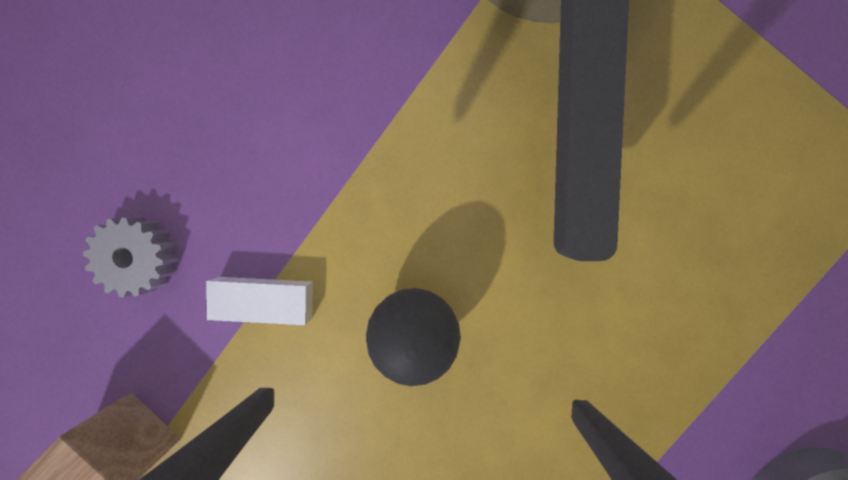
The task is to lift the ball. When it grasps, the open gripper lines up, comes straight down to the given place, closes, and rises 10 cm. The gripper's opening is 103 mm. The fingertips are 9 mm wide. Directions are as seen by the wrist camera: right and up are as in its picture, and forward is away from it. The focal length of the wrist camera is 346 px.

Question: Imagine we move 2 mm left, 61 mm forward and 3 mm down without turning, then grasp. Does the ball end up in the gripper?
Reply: Yes.

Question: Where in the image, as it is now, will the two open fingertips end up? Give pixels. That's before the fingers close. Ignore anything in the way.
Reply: [320, 350] and [517, 357]
